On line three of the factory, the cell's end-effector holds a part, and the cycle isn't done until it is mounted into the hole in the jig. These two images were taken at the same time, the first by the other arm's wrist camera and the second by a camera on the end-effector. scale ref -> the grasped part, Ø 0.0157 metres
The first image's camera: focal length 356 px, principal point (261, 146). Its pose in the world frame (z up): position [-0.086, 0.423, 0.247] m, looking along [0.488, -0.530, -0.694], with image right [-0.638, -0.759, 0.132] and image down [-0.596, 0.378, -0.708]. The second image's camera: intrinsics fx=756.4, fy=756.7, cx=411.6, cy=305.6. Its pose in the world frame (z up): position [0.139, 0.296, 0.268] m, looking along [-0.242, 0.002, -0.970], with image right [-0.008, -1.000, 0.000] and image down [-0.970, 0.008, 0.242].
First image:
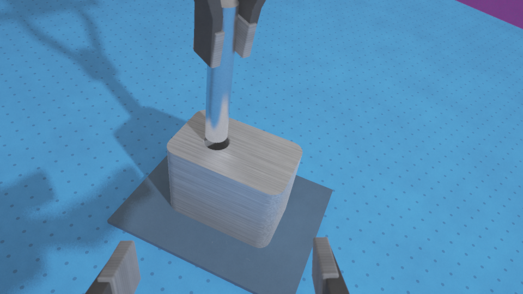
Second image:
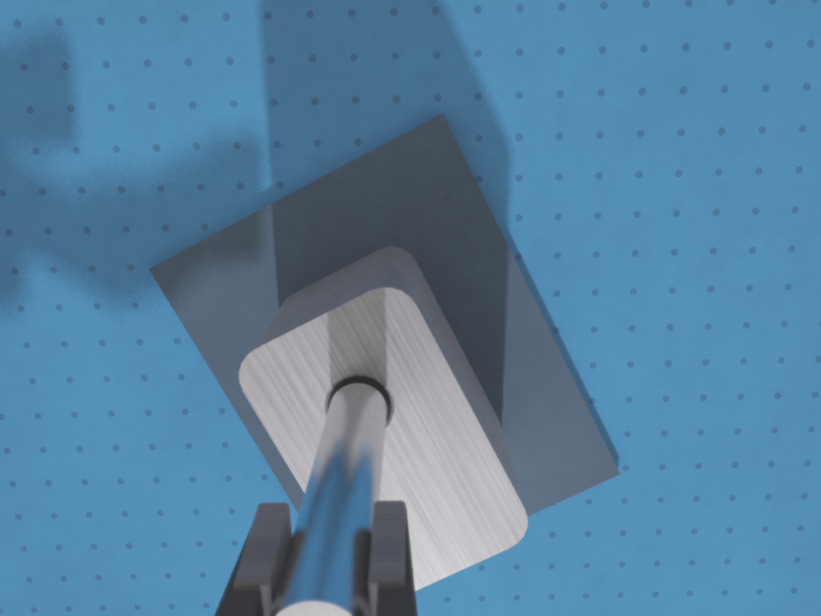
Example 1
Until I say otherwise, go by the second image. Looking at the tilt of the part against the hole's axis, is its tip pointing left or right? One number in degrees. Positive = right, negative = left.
0
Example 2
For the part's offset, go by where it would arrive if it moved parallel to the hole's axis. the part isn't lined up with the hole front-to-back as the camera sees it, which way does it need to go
back, away from the camera
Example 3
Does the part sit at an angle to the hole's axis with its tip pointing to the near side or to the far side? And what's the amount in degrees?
0°
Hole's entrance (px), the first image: (216, 140)
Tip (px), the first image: (216, 135)
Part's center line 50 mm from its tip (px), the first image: (219, 74)
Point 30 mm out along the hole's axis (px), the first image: (218, 107)
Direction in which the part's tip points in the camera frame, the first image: [-0.13, 0.71, 0.69]
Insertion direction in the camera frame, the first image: [-0.13, 0.71, 0.69]
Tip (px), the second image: (358, 410)
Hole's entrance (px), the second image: (359, 407)
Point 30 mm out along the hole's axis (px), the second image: (351, 453)
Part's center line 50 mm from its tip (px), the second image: (341, 500)
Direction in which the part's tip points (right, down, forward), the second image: [0.00, -0.24, 0.97]
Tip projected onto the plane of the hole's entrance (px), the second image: (359, 404)
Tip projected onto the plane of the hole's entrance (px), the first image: (215, 139)
